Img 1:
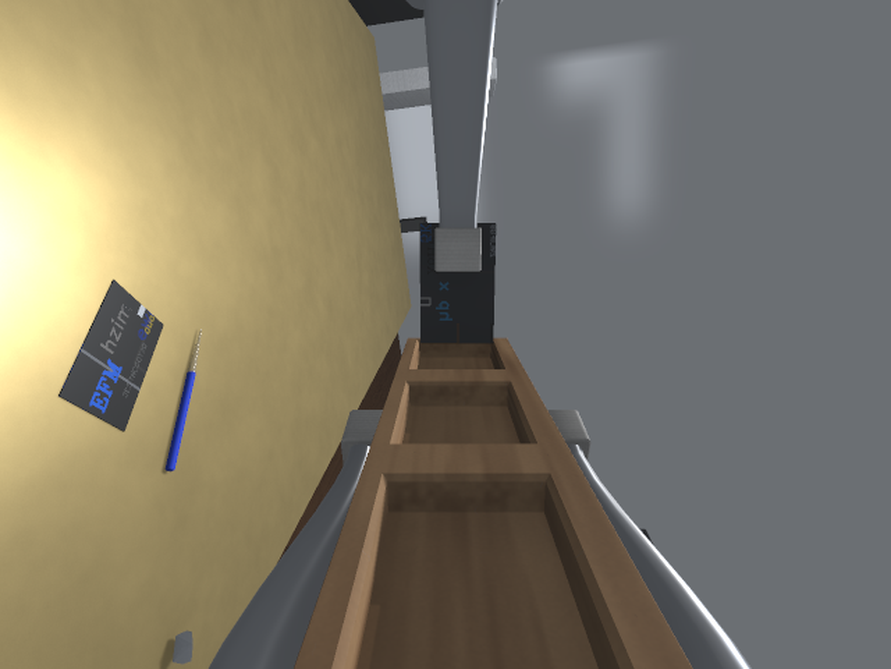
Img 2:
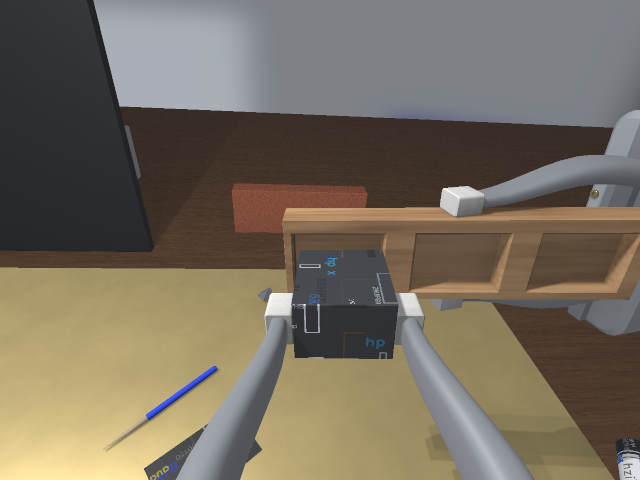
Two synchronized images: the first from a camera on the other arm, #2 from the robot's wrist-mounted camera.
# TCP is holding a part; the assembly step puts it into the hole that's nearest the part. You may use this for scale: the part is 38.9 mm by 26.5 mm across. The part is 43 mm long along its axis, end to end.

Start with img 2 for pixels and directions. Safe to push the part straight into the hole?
Yes. It's lined up and straight, so slide it straight in.

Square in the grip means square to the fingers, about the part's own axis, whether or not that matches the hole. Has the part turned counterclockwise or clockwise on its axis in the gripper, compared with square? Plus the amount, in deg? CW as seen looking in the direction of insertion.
0 degrees

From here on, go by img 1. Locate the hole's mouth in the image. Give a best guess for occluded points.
(456, 352)

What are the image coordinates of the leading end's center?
(455, 332)

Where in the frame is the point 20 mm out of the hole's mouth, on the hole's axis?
(456, 304)

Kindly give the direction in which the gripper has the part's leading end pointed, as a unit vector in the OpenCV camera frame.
[0.00, 0.98, 0.21]

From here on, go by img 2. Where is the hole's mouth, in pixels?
(338, 264)

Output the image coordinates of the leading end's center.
(340, 273)

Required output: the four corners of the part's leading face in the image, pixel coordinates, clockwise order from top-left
(300, 249), (382, 249), (378, 295), (302, 295)

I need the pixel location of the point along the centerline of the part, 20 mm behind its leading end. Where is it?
(342, 297)

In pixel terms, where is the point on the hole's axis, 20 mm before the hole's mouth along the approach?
(339, 286)

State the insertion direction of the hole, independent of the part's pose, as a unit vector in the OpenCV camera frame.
[0.02, -0.45, 0.89]

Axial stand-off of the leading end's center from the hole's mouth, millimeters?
8.6 mm

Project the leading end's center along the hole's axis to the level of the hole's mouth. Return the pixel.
(340, 264)

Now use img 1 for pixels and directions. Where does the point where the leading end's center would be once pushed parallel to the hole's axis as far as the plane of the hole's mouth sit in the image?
(455, 353)
